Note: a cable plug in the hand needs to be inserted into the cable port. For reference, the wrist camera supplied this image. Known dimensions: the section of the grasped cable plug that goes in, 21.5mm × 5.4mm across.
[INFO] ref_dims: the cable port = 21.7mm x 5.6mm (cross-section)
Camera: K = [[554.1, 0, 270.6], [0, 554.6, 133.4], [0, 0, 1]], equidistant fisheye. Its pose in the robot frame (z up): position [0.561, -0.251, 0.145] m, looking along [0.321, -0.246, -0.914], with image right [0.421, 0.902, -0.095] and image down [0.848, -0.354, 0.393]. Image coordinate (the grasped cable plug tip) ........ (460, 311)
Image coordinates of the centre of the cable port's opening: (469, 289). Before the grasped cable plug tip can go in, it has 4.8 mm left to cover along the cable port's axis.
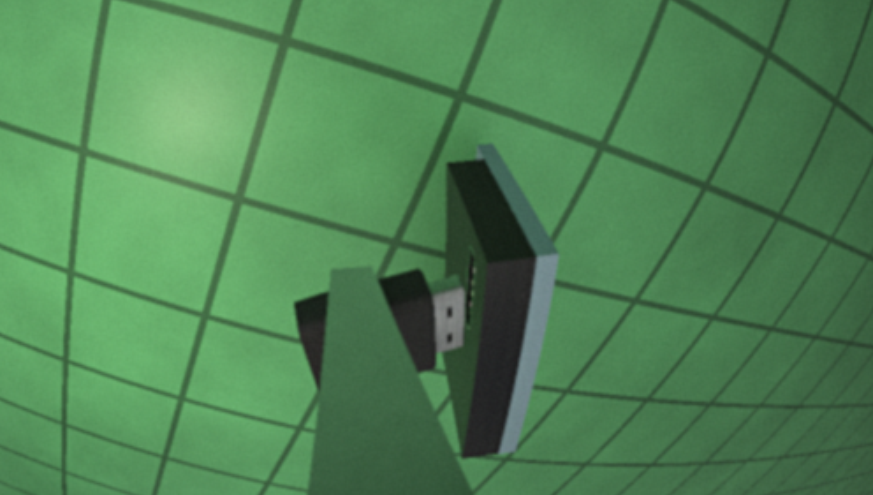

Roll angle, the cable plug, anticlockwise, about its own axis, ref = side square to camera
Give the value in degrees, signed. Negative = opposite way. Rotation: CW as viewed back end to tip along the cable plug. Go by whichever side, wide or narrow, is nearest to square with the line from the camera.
36
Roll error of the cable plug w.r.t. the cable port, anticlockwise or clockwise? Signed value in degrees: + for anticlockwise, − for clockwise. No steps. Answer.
-10
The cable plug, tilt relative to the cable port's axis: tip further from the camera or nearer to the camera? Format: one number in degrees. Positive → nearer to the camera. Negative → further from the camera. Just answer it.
-2
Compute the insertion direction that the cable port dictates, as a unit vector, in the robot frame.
[0.29, 0.96, 0.00]
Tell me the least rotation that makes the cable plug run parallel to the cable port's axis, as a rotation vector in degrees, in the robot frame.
[8, -2, -6]
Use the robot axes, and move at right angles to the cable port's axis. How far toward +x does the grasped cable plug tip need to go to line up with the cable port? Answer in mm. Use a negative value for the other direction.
4.0
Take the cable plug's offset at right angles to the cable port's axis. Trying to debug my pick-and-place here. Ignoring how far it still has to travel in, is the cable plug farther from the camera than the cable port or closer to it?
Closer
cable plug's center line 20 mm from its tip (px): (371, 336)
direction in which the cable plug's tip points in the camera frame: [0.97, -0.24, -0.05]
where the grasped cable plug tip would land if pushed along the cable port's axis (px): (481, 309)
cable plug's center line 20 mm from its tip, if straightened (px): (369, 320)
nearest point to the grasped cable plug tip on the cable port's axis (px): (450, 291)
